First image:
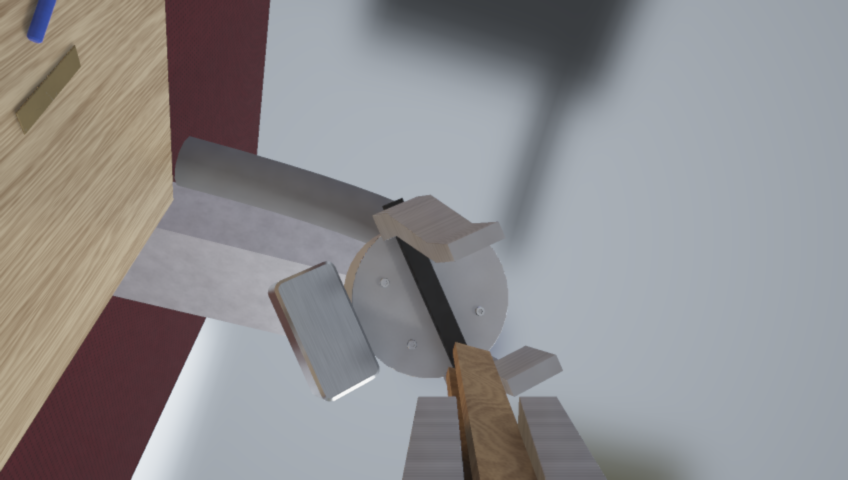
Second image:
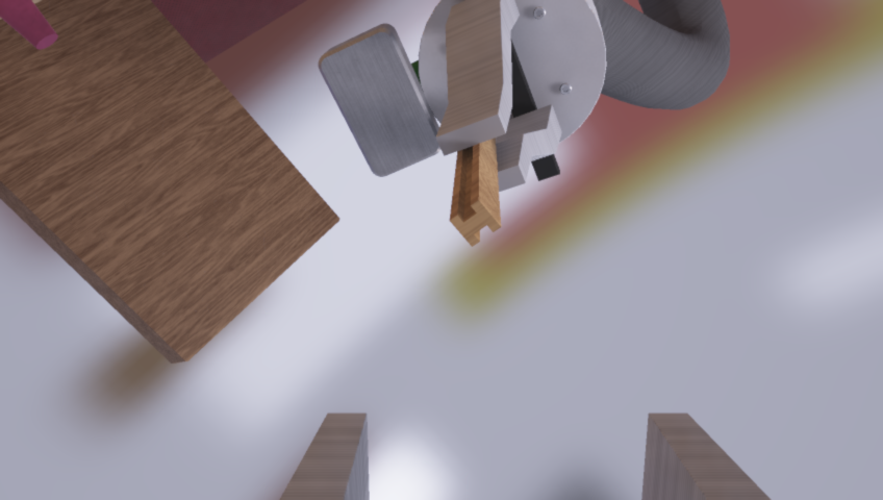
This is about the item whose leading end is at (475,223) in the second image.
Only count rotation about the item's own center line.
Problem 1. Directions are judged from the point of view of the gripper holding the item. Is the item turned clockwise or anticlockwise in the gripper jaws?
Clockwise

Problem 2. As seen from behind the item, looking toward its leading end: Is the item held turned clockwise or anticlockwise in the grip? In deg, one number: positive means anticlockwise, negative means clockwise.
-15

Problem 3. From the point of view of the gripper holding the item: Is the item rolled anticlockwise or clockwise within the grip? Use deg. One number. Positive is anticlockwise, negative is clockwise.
-15
